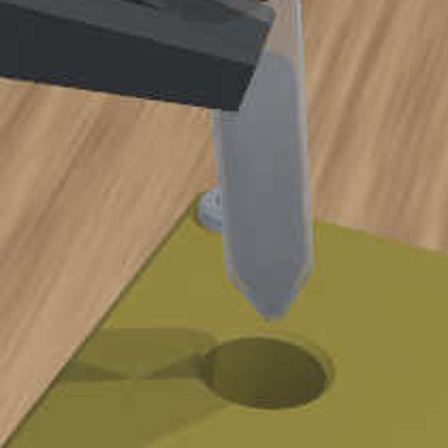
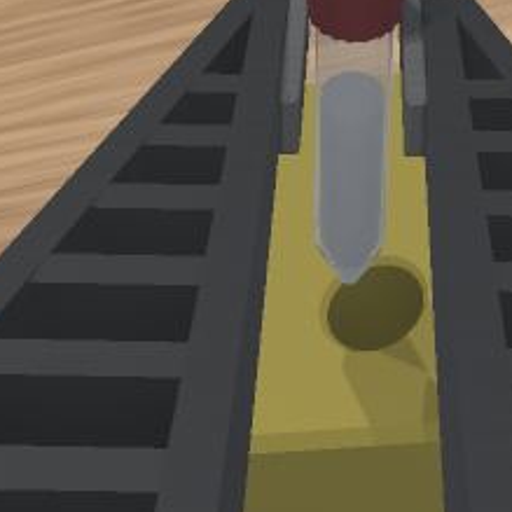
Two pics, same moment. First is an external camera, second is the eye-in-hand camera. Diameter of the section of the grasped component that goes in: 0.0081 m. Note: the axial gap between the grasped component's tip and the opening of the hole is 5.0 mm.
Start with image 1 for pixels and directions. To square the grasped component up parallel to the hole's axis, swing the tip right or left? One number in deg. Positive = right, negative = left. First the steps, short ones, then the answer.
Tip at (273, 314)
30 mm back along its center line: (256, 88)
If it were straight, that would be at (306, 32)
The difference has a component of 42.1 px left
At about 11.57 px/mm, that's 42.1 / 11.57 = 3.6 mm
Its top leans asin(3.6 / 30) = 7° that way, so its tip points right
Answer: -7
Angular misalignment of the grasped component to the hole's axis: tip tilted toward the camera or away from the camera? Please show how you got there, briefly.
If it were straight, the grasped component would be seen about 56° from end-on
It's seen about 40° from end-on
Its top leans 56 - 40 = 16° toward the camera, so its tip points away from the camera
Answer: Away
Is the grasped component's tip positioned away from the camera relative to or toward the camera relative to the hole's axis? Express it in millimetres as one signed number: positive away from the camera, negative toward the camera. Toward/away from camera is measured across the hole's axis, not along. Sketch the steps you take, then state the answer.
Image 1: tip at (273, 314), hole at (264, 366)
Image 2: tip at (349, 277), hole at (373, 302)
Let g be the gap along the axis, d the offset away from image 1's camera, and s the offset to the right in image 1
s ≈ 0.3 mm
In image 1 it looks 5.0 mm out along the axis: 0.82 g + 0.57 d = 5.0
In image 2 it looks -1.5 mm across the axis (right is positive): -0.99 d + 0.16 s = -1.5
Solving: g = 5.0 mm, d = 1.6 mm
Answer: 1.6
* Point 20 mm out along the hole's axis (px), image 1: (284, 187)
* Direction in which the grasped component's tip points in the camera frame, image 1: [0.09, 0.62, 0.78]
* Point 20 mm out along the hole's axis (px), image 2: (325, 187)
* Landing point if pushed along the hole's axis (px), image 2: (360, 304)
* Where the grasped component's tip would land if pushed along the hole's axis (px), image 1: (268, 357)
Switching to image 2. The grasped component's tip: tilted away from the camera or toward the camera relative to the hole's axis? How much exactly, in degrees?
10° away
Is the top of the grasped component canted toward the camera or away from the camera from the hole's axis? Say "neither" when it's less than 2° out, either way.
Toward
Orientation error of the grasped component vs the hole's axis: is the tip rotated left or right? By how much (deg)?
15° left
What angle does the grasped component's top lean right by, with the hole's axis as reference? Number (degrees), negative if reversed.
15
